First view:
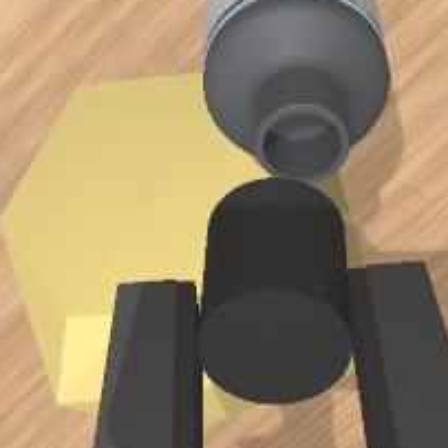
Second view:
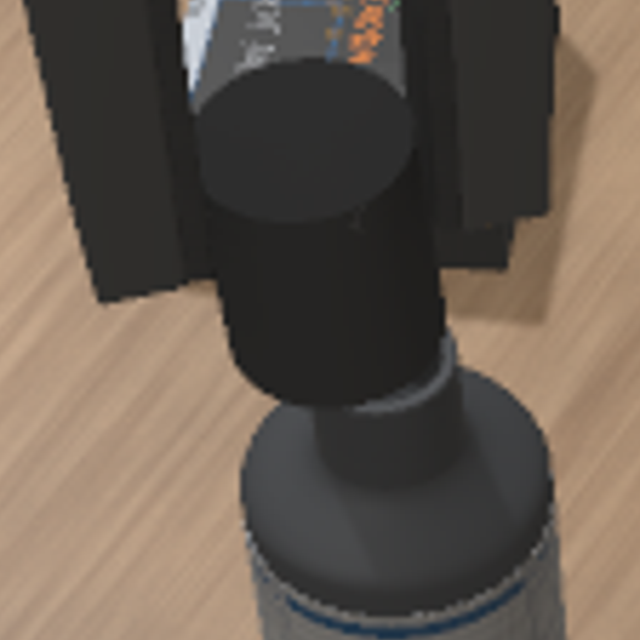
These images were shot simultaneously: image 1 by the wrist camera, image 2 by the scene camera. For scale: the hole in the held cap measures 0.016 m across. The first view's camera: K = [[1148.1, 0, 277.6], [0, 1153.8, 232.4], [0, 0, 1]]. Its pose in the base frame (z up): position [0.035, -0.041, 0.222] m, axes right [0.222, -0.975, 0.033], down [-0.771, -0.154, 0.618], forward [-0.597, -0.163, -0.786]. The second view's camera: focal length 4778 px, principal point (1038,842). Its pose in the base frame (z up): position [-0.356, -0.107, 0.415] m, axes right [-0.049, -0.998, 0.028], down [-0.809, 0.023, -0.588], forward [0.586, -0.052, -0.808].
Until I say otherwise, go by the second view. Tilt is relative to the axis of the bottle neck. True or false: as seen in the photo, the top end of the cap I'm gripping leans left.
True

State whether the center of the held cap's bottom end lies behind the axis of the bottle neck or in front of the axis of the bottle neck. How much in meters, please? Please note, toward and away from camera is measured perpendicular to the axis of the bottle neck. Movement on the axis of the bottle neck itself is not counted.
0.007 m in front

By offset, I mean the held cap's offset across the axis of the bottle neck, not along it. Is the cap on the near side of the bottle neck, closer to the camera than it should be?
Yes

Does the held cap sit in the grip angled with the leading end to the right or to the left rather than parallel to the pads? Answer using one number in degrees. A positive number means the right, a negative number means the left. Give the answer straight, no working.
3.6

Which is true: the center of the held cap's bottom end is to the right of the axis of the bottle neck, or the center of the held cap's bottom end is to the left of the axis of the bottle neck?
left

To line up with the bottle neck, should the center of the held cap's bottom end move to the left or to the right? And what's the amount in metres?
0.004 m right
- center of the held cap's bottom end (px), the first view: (276,233)
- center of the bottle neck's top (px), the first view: (302,146)
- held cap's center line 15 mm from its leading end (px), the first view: (275,302)
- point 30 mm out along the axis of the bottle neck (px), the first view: (314,278)
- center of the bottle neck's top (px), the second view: (381,356)
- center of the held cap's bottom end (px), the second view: (338,329)
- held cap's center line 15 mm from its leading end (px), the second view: (315,213)
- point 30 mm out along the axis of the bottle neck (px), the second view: (352,127)
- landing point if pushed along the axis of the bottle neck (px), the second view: (349,417)
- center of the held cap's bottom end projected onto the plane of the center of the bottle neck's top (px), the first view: (273,184)

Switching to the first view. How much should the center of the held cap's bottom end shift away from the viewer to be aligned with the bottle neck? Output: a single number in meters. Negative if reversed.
-0.006
